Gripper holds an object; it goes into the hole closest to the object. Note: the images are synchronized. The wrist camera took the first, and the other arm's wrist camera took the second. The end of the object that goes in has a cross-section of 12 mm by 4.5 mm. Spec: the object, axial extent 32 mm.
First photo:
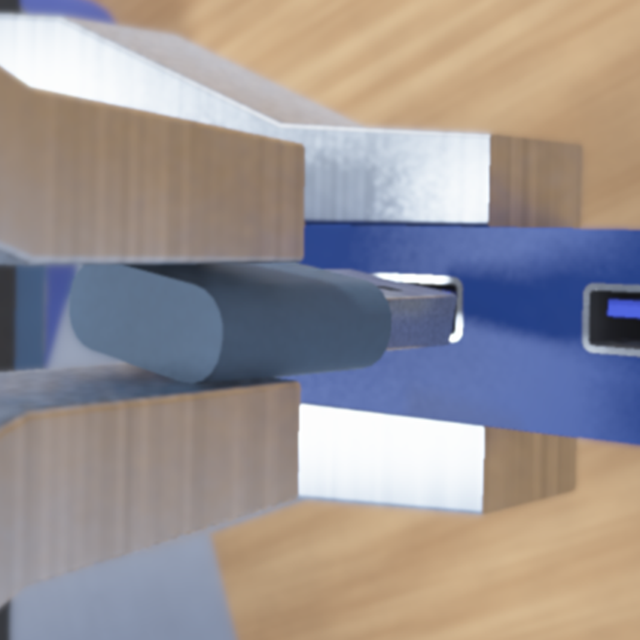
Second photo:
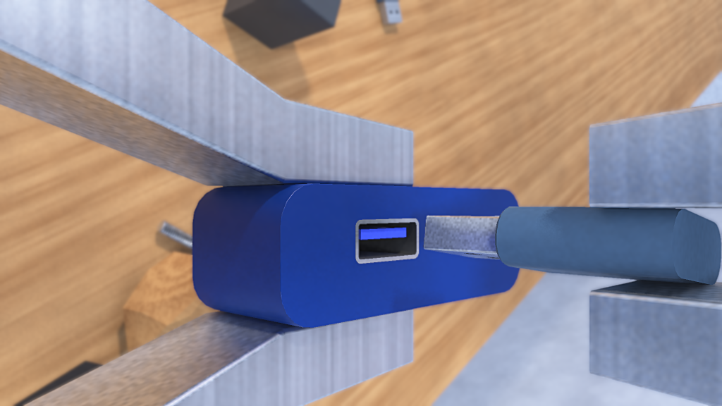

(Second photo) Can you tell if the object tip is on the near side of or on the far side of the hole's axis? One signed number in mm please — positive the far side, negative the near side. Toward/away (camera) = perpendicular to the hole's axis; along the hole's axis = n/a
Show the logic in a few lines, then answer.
The second photo: tip at [450, 237], hole at [388, 239]
The first photo: tip at [398, 306], hole at [401, 306]
Let g be the gap along the axis, d the offset away from the second photo's camera, and s the offset downward in the second photo
s ≈ -0.8 mm
In the second photo it looks 8.5 mm out along the axis: 0.75 g + 0.66 d = 8.5
In the first photo it looks 0.3 mm out along the axis: 0.58 g - 0.81 d + 0.13 s = 0.3
Solving: g = 7.2 mm, d = 4.7 mm
=> 4.7

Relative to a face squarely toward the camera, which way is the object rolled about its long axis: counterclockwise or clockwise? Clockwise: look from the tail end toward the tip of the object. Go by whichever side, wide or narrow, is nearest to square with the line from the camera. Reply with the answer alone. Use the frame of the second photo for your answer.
Clockwise

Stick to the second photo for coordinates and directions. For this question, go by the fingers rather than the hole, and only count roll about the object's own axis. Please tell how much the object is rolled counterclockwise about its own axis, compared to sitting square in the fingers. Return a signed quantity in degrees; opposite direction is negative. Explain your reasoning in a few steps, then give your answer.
Across its tip, its midline runs from [448, 253] to [451, 221]
Square in the fingers, that would run from [450, 253] to [450, 221]
So it's rolled about 9° clockwise
=> -9

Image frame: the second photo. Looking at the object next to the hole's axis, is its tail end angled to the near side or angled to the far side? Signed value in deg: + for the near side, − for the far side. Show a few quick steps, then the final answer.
Tip at [450, 237]
30 mm back along its center line: [680, 247]
If it were straight, that would be at [680, 247]
The difference has a component of 0.0 px to the near side
At about 3.21 px/mm, that's 0.0 / 3.21 = 0.0 mm
Its tail end leans asin(0.0 / 30) = 0° that way
=> 0

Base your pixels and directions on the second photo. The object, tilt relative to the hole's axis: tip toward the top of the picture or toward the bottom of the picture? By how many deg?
0°

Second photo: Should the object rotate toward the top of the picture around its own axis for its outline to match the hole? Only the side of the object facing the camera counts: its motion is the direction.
No

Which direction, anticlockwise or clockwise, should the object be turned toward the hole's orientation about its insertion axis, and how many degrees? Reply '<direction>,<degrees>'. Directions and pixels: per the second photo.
anticlockwise,9

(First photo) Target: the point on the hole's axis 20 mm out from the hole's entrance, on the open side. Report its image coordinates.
[264, 313]

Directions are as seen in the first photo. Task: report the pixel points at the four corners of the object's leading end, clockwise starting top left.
[348, 268], [458, 294], [450, 346], [341, 316]

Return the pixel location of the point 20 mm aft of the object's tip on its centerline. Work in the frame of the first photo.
[249, 313]

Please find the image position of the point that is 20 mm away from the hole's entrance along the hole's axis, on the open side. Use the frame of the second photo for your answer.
[514, 246]

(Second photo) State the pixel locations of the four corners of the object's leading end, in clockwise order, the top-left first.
[425, 215], [476, 226], [473, 257], [421, 249]

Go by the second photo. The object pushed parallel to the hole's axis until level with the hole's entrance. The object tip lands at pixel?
[409, 235]

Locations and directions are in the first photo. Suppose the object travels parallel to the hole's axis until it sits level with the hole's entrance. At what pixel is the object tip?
[443, 303]
